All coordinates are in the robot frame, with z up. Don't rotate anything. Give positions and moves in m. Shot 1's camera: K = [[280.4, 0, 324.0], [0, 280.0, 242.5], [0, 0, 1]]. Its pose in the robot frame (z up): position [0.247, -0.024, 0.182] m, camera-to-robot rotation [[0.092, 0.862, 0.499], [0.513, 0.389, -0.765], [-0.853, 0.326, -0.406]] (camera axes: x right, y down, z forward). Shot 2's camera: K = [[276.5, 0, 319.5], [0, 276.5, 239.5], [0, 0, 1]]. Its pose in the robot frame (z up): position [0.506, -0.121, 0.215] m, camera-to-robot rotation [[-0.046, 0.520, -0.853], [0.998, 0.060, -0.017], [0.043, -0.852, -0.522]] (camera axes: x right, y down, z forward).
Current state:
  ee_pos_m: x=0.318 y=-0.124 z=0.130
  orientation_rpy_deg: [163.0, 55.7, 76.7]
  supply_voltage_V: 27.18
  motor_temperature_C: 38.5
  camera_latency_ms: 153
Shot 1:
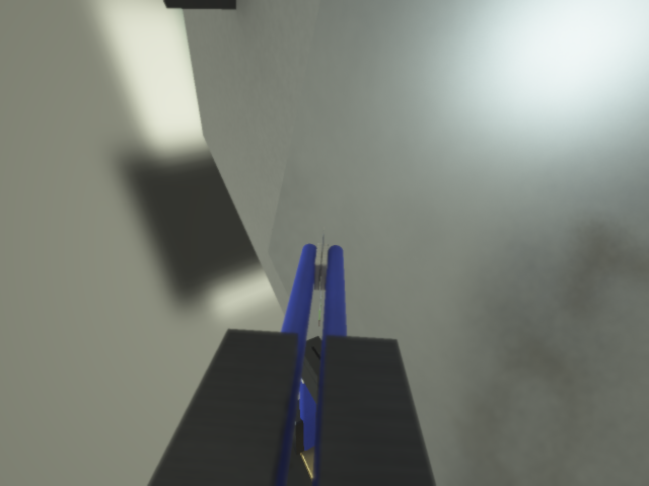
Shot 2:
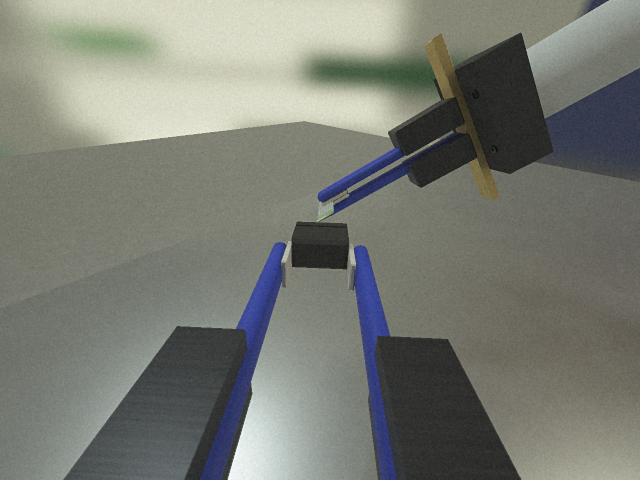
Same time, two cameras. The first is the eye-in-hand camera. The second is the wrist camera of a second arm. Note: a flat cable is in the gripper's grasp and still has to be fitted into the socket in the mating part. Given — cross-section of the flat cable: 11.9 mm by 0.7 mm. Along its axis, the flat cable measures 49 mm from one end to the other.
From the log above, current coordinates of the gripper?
x=0.318 y=-0.124 z=0.130
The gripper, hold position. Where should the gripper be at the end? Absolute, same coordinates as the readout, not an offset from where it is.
x=0.318 y=-0.124 z=0.130
